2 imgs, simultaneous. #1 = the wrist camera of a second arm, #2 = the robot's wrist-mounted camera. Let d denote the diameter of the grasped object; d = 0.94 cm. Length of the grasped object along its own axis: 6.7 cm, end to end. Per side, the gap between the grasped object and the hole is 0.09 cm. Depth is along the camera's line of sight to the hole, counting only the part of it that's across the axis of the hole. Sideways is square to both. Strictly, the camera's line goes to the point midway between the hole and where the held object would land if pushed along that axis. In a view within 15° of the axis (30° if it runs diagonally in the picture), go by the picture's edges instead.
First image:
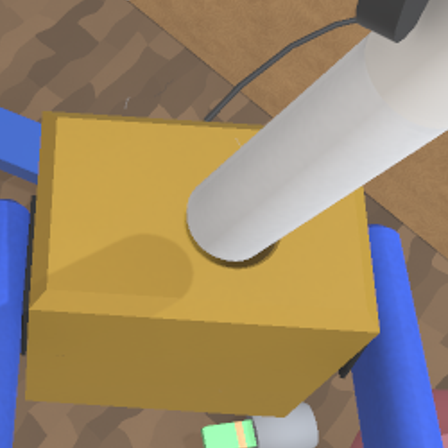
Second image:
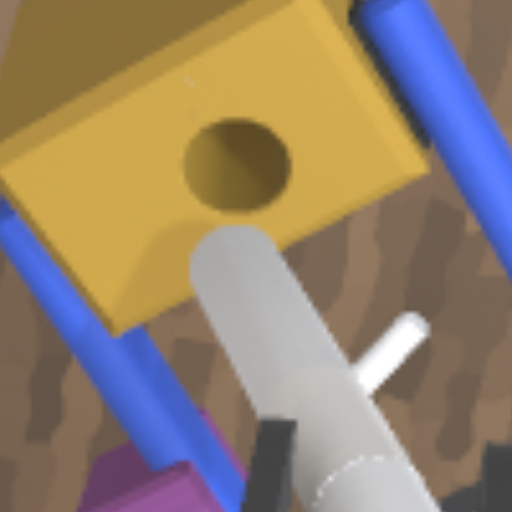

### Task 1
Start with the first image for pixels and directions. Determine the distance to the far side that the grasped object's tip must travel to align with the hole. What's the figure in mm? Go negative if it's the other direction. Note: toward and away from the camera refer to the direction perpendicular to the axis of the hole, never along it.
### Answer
+5.6
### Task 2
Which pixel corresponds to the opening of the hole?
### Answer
[232, 222]
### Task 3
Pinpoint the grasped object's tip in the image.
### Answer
[223, 221]
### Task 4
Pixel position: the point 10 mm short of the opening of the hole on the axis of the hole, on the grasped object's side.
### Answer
[251, 185]
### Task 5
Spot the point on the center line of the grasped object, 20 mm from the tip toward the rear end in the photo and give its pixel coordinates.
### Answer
[325, 144]
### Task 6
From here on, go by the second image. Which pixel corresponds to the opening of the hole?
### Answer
[235, 168]
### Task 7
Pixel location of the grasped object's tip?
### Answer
[231, 262]
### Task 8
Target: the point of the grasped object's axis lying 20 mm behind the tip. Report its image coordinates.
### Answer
[279, 347]
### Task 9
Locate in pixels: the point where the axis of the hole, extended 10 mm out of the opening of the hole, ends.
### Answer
[234, 213]
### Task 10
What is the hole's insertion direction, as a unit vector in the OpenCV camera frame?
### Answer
[-0.01, -0.62, 0.79]
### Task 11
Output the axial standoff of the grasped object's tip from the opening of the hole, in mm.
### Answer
10.2
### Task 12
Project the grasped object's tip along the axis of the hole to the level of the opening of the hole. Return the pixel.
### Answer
[233, 215]
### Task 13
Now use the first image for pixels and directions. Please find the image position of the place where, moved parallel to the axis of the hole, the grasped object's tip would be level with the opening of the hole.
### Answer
[206, 257]
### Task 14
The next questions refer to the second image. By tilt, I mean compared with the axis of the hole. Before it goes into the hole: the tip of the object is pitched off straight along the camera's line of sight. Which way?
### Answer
Away from the lens
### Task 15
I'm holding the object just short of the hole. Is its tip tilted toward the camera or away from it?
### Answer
Away from the camera.
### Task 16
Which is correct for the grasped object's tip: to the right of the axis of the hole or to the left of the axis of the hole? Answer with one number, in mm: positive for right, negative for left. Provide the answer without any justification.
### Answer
-0.1
